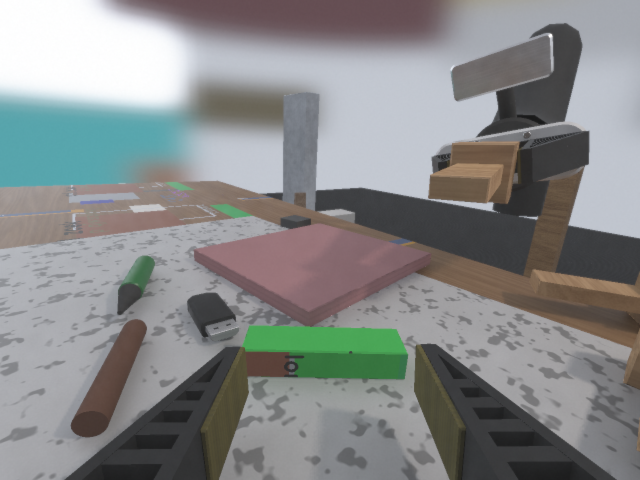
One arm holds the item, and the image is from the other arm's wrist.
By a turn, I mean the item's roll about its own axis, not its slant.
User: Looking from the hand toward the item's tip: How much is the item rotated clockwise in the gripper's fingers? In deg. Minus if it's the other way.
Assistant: -10.2
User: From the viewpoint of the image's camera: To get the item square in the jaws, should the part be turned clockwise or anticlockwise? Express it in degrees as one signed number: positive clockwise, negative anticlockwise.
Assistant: -10.2
